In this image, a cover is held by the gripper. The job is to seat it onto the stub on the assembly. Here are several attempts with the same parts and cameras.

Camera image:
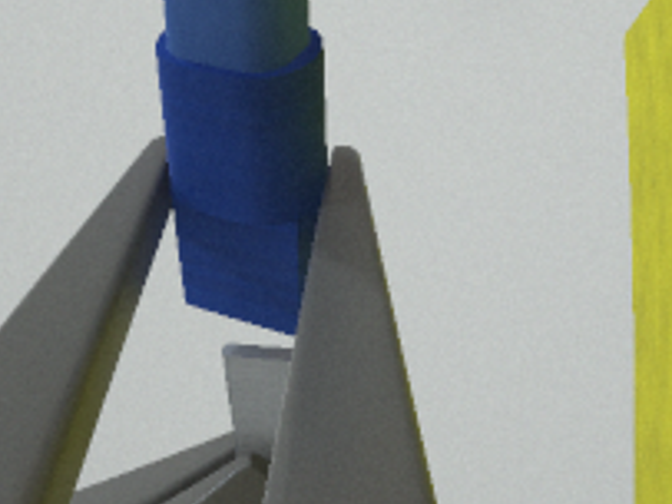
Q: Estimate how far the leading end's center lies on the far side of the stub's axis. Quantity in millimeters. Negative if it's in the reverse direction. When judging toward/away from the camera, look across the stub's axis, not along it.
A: 2.1

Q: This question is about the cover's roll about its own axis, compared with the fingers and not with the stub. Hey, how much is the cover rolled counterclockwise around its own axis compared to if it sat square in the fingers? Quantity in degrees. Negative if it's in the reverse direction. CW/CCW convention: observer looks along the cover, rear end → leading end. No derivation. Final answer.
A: -18.0

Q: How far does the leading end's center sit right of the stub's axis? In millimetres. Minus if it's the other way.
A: 0.5

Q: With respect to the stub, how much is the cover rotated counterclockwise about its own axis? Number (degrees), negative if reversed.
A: -17.9

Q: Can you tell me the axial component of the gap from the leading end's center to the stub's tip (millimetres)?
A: 8.6

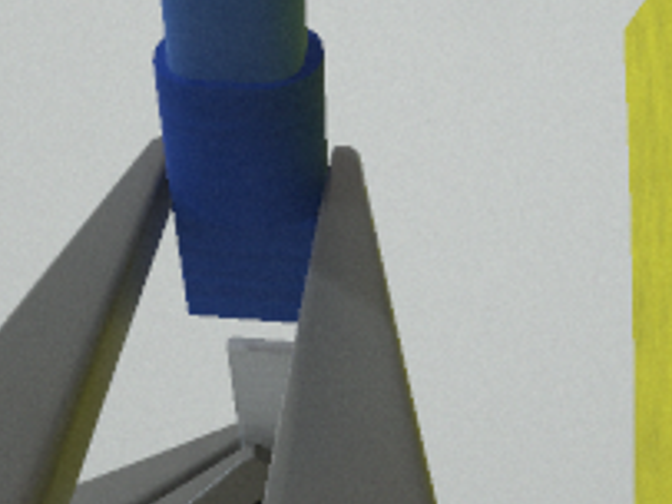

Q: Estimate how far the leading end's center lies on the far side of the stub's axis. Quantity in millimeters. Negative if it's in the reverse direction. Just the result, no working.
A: 0.0

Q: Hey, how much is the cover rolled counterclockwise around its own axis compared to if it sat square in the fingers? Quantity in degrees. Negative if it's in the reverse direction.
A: 0.0

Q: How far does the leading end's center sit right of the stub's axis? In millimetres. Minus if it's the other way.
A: 0.0

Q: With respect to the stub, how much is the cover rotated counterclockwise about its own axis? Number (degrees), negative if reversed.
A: 0.0

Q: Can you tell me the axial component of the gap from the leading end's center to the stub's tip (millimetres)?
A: 10.6

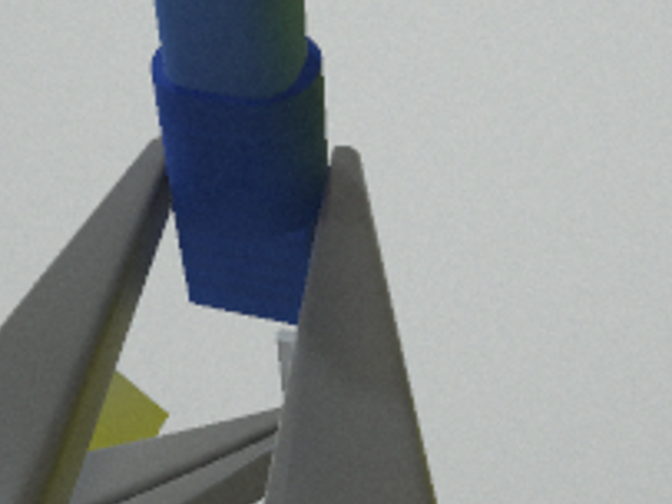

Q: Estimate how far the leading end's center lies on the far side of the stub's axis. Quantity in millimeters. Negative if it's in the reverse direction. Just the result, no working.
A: -10.1

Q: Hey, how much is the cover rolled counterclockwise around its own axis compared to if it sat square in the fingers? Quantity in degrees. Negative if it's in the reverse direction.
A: -9.7

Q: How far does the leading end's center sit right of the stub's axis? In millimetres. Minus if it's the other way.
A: -6.8

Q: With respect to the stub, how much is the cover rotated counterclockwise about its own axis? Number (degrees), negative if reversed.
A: 3.5

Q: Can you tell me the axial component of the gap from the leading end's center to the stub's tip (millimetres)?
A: 22.6

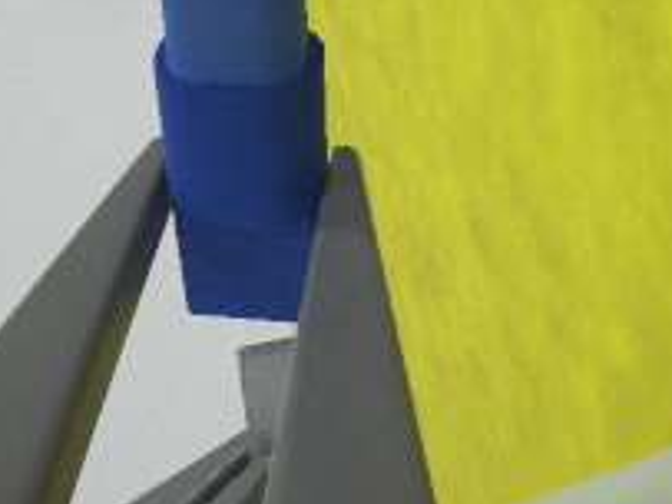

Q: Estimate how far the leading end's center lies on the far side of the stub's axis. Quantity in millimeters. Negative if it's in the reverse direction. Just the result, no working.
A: 0.9

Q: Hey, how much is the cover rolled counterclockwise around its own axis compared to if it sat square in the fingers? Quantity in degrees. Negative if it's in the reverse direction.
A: 0.0

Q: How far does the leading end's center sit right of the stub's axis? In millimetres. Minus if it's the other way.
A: -1.7

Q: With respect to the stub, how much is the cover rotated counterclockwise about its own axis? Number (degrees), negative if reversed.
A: -21.6

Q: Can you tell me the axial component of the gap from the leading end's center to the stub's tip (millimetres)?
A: 10.3

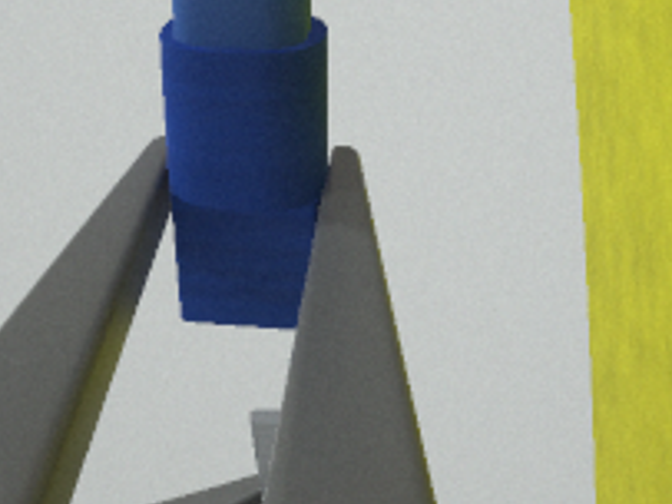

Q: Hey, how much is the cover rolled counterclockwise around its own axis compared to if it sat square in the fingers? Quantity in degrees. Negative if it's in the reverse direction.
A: 0.0

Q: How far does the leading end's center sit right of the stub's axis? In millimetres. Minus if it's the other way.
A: -2.8

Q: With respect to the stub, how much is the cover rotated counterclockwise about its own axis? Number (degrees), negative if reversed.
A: -3.7

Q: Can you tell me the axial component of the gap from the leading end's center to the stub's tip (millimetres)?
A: 27.2

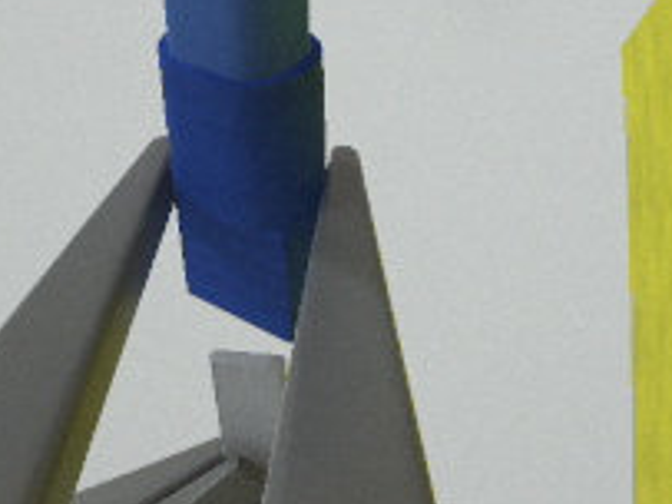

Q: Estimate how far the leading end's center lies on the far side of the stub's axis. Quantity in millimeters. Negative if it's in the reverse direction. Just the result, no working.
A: -0.6

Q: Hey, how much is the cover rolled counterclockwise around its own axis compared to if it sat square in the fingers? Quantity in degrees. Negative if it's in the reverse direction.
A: -28.8

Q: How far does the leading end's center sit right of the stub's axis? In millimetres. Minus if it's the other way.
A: 2.7

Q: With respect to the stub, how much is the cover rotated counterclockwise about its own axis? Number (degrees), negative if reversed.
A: -28.8

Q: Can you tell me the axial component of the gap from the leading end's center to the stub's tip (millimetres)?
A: 13.0

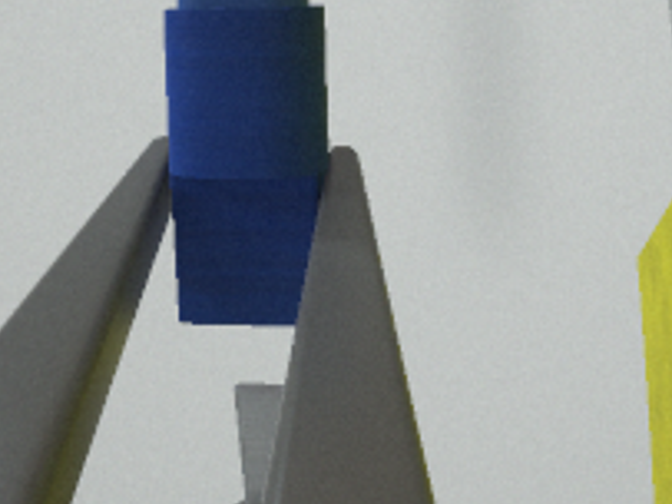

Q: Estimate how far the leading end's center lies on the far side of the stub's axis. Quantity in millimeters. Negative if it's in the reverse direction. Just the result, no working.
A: 1.8

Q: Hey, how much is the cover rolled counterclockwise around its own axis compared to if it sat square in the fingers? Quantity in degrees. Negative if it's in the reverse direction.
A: -0.9

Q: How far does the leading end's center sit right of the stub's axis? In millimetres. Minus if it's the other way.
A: -1.8

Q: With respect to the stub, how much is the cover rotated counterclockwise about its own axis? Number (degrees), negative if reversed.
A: 0.0

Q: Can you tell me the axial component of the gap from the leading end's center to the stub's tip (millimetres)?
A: 11.7
